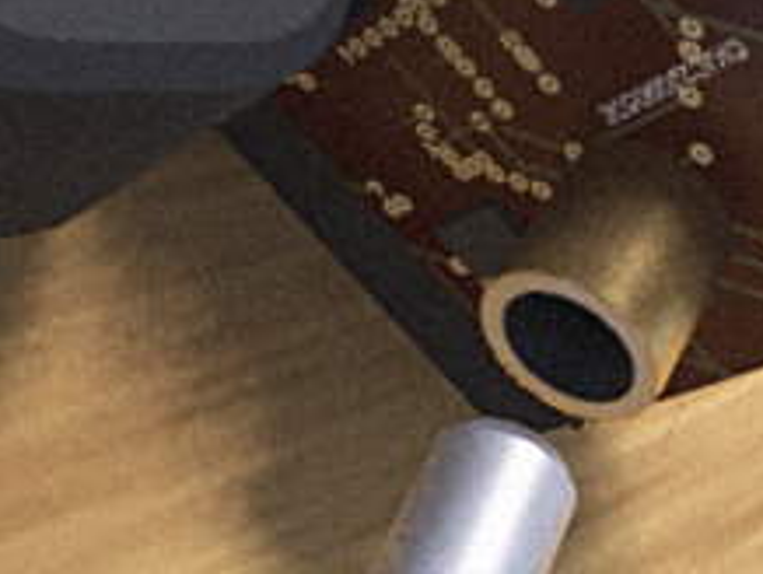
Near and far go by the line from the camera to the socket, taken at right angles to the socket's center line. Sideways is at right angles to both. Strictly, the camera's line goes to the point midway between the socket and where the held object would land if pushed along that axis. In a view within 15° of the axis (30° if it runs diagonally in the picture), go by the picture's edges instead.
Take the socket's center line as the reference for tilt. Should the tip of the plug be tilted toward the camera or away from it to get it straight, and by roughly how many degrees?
Away from the camera, 4°
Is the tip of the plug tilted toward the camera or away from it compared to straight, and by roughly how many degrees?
Toward the camera, 4°
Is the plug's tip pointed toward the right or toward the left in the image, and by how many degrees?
Toward the left, 8°
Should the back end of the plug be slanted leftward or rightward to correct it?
It should be slanted leftward.
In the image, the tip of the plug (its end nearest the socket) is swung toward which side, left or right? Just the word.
left
